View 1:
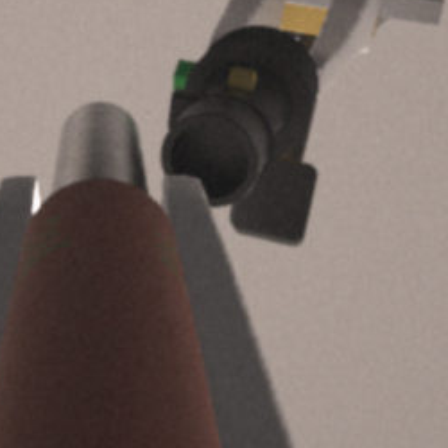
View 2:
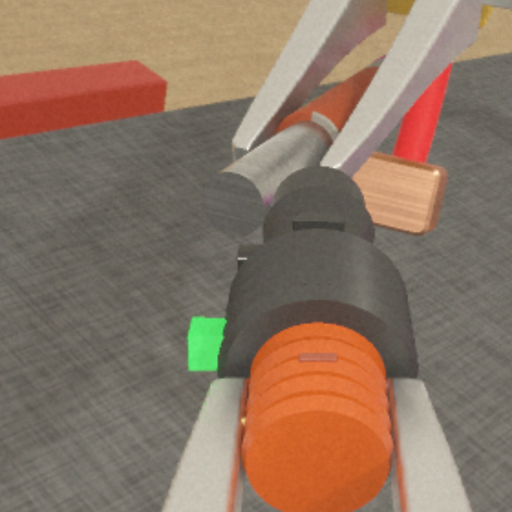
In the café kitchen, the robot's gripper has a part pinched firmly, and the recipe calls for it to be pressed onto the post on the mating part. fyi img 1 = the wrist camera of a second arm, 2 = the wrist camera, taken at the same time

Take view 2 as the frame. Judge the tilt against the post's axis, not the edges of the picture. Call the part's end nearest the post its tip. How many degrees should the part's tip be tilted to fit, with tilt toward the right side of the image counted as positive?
19°

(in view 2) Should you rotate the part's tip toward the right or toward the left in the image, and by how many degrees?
Toward the right, 19°

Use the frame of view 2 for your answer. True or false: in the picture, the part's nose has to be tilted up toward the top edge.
False

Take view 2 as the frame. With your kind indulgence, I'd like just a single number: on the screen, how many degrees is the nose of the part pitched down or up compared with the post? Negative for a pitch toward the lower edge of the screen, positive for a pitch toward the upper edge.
+6°

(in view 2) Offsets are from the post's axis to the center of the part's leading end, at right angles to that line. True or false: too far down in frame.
False

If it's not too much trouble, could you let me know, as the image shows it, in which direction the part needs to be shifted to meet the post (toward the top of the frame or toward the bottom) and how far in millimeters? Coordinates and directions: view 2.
Toward the bottom of the frame, 3 mm
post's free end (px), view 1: (99, 140)
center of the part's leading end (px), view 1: (208, 161)
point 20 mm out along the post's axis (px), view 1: (99, 110)
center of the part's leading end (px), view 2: (318, 209)
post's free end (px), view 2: (232, 204)
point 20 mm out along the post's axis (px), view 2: (187, 239)
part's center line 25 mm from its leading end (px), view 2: (318, 272)
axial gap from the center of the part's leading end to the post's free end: 4 mm
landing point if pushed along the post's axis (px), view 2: (325, 203)
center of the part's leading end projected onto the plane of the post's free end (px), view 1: (211, 168)

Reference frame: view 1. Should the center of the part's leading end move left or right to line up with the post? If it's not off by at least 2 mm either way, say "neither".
left

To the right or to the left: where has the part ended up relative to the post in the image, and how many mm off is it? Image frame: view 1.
To the right, 18 mm
